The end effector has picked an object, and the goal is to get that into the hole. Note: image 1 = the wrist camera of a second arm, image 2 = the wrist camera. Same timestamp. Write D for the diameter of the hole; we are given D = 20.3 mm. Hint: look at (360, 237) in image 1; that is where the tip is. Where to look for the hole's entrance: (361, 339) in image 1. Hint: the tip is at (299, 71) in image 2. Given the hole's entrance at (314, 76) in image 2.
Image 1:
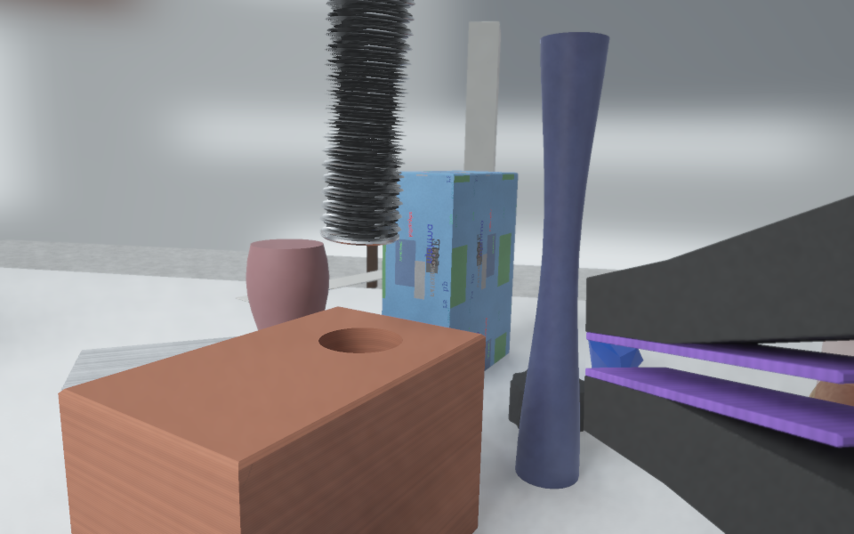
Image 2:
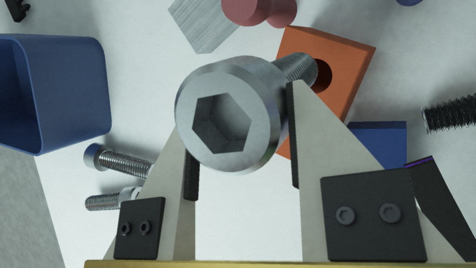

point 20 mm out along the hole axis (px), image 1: (361, 258)
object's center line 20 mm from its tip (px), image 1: (364, 154)
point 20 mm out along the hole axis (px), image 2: (305, 80)
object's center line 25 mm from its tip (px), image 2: (287, 79)
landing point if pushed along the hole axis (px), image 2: (311, 67)
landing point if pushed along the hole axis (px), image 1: (360, 332)
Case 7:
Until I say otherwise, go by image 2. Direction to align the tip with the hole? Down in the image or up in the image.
down
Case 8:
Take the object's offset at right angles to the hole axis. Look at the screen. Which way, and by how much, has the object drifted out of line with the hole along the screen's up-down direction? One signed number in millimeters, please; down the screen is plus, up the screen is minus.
-5.1 mm
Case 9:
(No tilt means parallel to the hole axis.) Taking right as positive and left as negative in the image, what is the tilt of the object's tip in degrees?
-3.9°
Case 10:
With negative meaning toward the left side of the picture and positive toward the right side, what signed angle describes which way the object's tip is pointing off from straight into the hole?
-3.9°
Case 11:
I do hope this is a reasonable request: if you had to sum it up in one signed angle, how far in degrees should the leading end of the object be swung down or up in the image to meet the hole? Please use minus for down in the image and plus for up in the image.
-3.1°
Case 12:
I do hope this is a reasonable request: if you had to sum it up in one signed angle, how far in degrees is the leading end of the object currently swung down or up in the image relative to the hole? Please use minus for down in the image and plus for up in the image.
+3.1°
